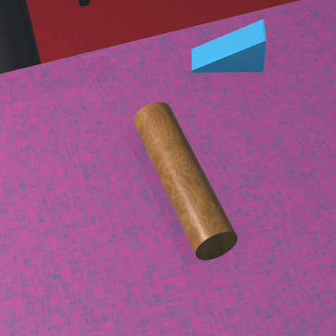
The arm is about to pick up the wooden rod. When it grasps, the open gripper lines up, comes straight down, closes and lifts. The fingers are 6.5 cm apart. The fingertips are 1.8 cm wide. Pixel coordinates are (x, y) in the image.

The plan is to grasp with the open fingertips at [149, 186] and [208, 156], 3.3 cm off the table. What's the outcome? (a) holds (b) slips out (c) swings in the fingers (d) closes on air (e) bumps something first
b
